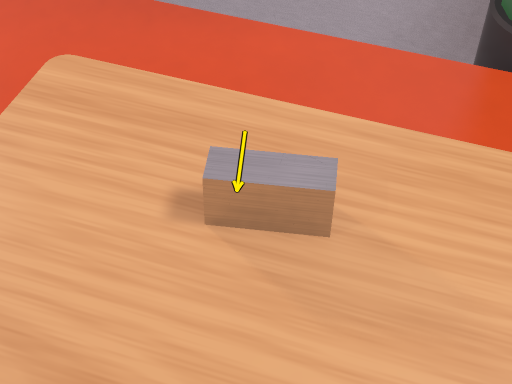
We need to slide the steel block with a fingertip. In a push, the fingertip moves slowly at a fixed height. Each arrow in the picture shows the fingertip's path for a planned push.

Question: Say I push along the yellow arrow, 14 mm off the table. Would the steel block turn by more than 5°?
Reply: Yes.
